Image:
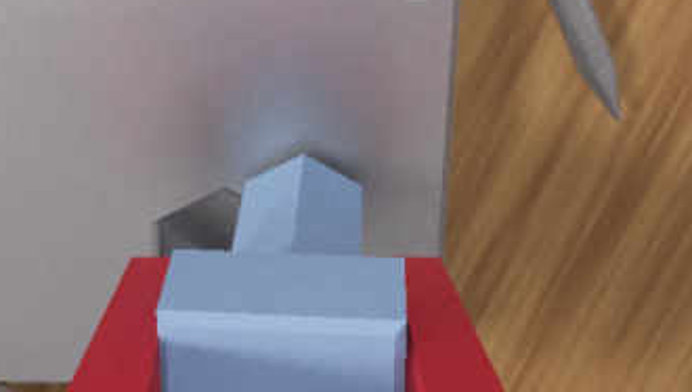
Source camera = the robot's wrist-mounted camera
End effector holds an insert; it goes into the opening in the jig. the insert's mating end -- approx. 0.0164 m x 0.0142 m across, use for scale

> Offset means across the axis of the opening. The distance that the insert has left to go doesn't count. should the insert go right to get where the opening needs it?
no
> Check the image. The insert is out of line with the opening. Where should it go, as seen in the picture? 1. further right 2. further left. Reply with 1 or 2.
2
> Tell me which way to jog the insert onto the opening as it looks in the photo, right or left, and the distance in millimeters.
Left, 9.8 millimeters
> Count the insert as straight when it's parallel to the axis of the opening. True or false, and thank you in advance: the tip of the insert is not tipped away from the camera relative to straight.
True
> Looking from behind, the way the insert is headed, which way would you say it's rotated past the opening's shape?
Counterclockwise.
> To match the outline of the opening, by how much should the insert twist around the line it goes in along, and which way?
Clockwise, 1.8°.
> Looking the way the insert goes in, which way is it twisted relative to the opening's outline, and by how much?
Counterclockwise, 1.8°
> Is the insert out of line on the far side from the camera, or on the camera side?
On the camera side, 7.9 mm.
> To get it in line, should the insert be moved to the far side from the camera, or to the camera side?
To the far side from the camera, 7.9 mm.
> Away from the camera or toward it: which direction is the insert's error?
Toward the camera.
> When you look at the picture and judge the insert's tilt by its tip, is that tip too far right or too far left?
The tip is too far right.
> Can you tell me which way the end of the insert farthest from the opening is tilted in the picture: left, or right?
Left
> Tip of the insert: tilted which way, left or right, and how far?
4.1° to the right
